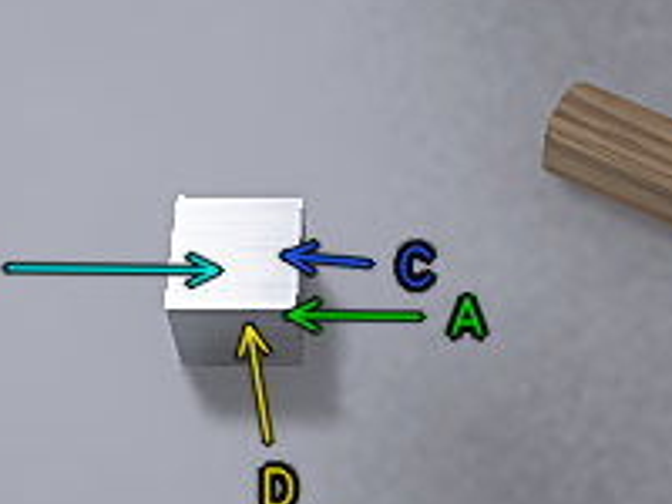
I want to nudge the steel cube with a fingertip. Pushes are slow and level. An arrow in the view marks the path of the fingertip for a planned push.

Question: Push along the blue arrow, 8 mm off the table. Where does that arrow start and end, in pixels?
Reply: From [369, 263] to [286, 255]

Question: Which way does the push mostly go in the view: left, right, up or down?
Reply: left

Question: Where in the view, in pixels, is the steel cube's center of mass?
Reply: [241, 282]

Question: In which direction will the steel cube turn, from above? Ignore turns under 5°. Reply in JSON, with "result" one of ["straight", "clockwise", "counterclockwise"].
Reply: {"result": "counterclockwise"}
